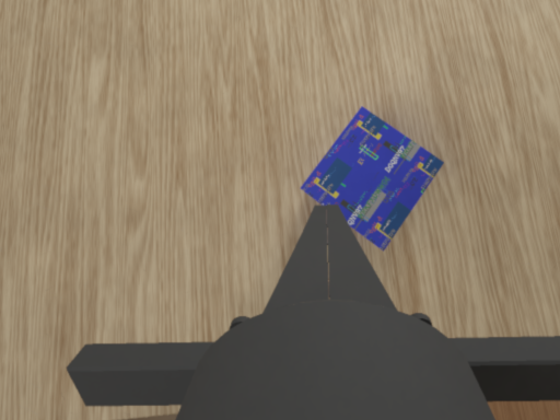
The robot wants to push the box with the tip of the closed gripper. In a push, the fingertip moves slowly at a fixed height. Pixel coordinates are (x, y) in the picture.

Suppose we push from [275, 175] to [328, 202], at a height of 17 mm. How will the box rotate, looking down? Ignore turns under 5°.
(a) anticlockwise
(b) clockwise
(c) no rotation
a
